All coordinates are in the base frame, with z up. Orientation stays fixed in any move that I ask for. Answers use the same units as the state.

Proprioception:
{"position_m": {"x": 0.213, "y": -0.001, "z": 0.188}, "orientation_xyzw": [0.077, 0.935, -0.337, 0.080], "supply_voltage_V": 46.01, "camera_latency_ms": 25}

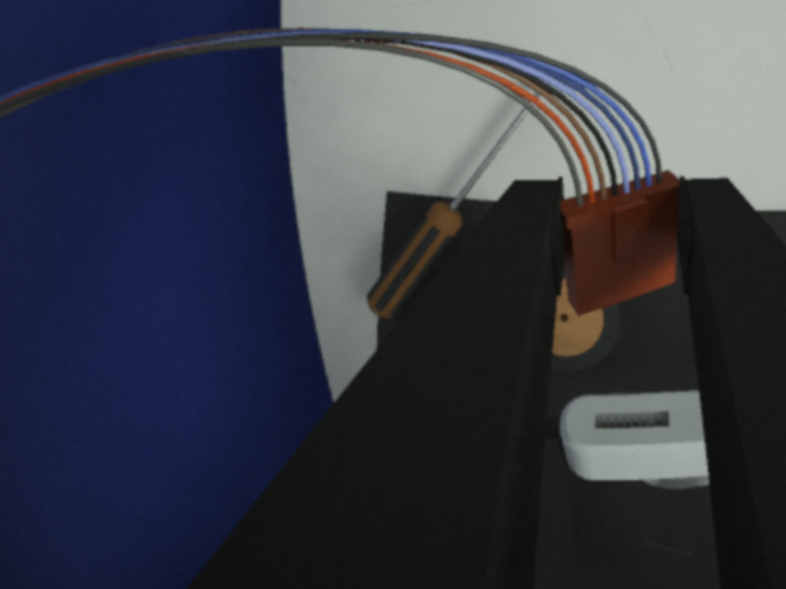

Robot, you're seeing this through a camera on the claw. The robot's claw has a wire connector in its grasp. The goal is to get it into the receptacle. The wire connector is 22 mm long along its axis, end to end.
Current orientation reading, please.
[0.077, 0.935, -0.337, 0.080]
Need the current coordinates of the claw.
{"x": 0.213, "y": -0.001, "z": 0.188}
